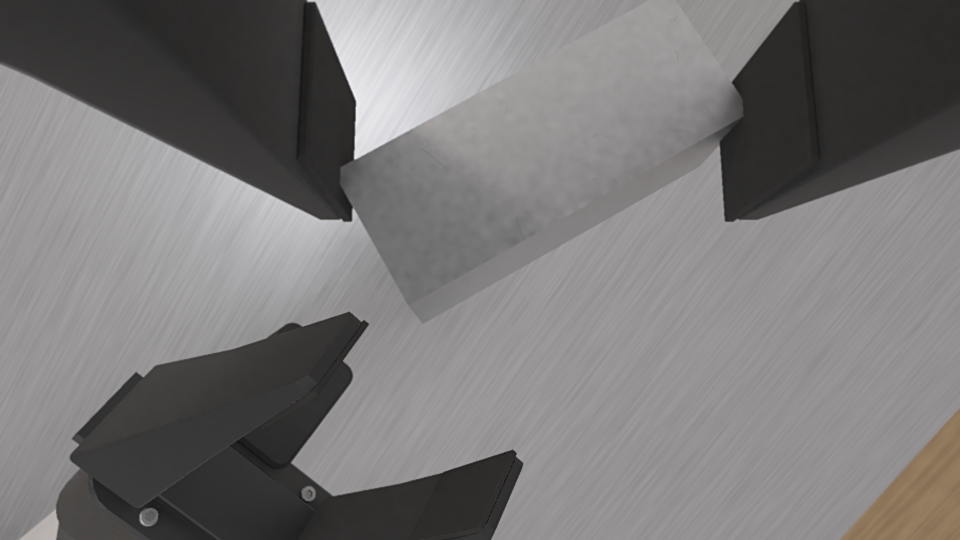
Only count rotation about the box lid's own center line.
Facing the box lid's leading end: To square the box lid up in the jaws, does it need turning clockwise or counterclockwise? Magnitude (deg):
Counterclockwise, 30°
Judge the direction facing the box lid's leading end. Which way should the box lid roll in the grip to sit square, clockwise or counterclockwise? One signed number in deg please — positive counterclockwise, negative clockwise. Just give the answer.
+30
